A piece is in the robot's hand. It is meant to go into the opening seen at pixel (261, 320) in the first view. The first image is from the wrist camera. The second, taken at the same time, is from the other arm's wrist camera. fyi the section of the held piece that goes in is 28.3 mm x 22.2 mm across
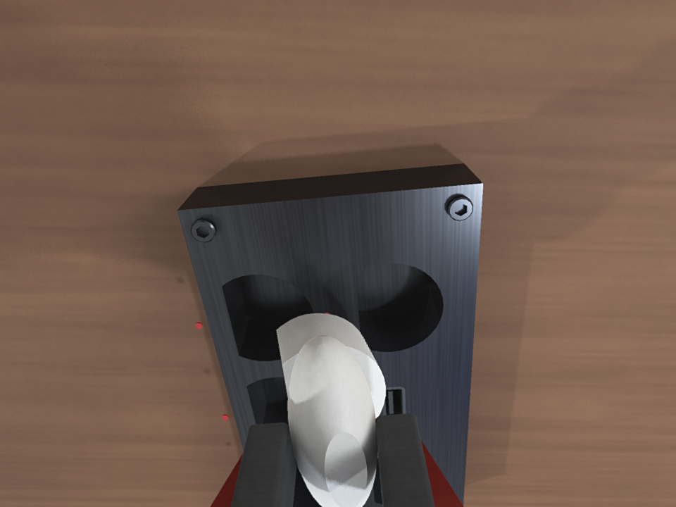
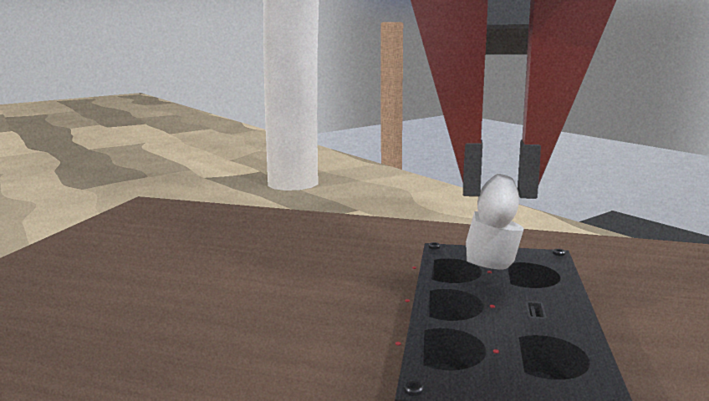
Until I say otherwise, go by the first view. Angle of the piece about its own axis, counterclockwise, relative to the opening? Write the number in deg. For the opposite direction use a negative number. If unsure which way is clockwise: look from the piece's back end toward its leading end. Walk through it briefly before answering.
Across its leading end, its midline runs from [276, 363] to [347, 348]
Matched to the opening, that would run from [276, 363] to [347, 348]
So it's rolled about 0°
Final answer: 0

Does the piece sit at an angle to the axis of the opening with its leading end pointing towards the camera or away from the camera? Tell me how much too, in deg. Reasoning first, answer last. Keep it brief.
Leading end at [312, 355]
30 mm back along its center line: [335, 435]
If it were straight, that would be at [305, 453]
The difference has a component of 18.1 px towards the camera
At about 3.46 px/mm, that's 18.1 / 3.46 = 5.2 mm
Its back end leans asin(5.2 / 30) = 10° that way, so its leading end points away from the camera
Final answer: 10° away

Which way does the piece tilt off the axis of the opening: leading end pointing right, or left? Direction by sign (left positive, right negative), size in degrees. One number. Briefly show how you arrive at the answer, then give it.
Leading end at [312, 355]
30 mm back along its center line: [335, 435]
If it were straight, that would be at [305, 453]
The difference has a component of 26.0 px right
At about 4.92 px/mm, that's 26.0 / 4.92 = 5.3 mm
Its back end leans asin(5.3 / 30) = 10° that way, so its leading end points left
Final answer: +10

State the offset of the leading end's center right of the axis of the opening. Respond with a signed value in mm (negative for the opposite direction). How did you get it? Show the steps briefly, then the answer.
Leading end at [312, 355], opening at [261, 320]
Gap along the axis ≈ 9.1 mm
Pushed straight in, it lands at [313, 333]
Its miss has a component of 53.9 px right
Scale that way ≈ 3.59 px/mm
Offset = 53.9 / 3.59 = 15.0 mm
Final answer: +15.0

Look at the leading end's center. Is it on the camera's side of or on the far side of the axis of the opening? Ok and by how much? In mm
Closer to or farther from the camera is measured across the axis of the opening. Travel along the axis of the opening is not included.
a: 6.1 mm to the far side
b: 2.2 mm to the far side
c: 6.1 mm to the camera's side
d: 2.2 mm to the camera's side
b

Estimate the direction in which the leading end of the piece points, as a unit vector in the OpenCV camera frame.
[-0.21, -0.31, 0.93]

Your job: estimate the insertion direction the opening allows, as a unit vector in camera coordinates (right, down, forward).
[-0.01, -0.45, 0.89]

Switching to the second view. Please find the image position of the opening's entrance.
[450, 270]

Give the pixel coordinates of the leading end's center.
[481, 259]

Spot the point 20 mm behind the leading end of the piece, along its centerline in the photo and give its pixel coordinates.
[493, 218]

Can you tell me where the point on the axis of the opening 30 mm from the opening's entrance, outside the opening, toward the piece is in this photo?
[452, 210]

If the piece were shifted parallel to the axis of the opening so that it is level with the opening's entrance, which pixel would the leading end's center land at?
[480, 277]

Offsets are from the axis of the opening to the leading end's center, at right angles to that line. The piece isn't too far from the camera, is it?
No, it isn't.

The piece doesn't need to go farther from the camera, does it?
Yes, it does.
